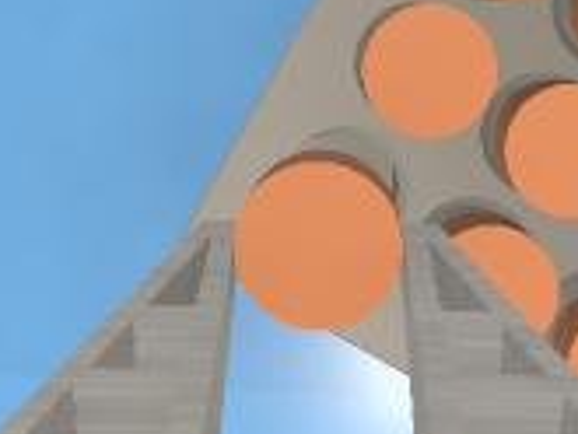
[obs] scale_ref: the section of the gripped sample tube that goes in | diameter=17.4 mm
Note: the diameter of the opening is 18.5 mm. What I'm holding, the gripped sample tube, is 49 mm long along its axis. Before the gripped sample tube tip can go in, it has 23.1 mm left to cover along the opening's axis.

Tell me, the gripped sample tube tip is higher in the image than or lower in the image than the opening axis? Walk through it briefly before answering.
Tip at [328, 191], opening at [346, 188]
Gap along the axis ≈ 23.1 mm
Pushed straight in, it lands at [327, 173]
Its miss has a component of 15.2 px up in the image
Scale that way ≈ 5.69 px/mm
Offset = 15.2 / 5.69 = 2.7 mm
Answer: higher
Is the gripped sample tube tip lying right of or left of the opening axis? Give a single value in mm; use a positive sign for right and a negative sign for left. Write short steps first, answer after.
Tip at [328, 191], opening at [346, 188]
Gap along the axis ≈ 23.1 mm
Pushed straight in, it lands at [327, 173]
Its miss has a component of 19.1 px left
Scale that way ≈ 5.71 px/mm
Offset = 19.1 / 5.71 = 3.3 mm
Answer: -3.3
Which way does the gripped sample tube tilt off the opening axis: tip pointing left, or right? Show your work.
Tip at [328, 191]
30 mm back along its center line: [322, 221]
If it were straight, that would be at [329, 221]
The difference has a component of 6.9 px left
At about 7.34 px/mm, that's 6.9 / 7.34 = 0.9 mm
Its rear end leans asin(0.9 / 30) = 2° that way, so its tip points right
Answer: right
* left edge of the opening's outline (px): [293, 188]
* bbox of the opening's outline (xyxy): [294, 136, 398, 240]
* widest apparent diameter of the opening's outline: 106 px
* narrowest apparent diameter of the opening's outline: 104 px
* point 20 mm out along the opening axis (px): [348, 205]
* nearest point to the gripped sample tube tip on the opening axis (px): [349, 208]
